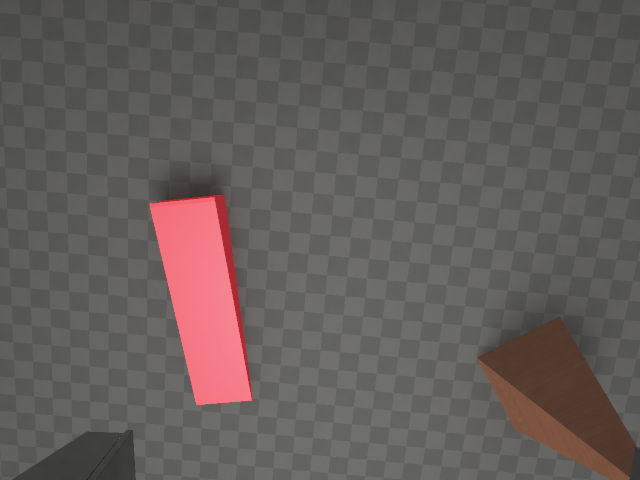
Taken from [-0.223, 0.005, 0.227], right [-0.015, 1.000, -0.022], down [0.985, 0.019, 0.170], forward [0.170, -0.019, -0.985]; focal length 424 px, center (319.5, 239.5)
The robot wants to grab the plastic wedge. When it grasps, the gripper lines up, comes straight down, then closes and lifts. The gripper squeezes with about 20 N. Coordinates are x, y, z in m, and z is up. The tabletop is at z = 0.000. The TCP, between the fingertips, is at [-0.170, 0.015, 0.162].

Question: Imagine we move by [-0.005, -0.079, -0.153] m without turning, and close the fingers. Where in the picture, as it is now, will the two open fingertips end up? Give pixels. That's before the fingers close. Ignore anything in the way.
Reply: [116, 253] and [276, 257]

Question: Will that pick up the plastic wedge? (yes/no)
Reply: yes
